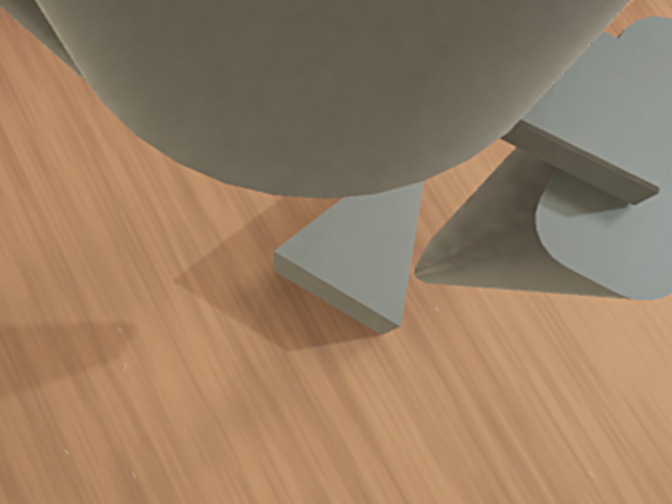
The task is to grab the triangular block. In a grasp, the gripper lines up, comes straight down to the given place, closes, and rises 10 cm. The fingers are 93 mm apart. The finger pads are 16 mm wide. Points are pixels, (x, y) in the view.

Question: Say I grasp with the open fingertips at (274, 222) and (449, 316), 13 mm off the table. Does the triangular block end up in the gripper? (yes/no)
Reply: yes
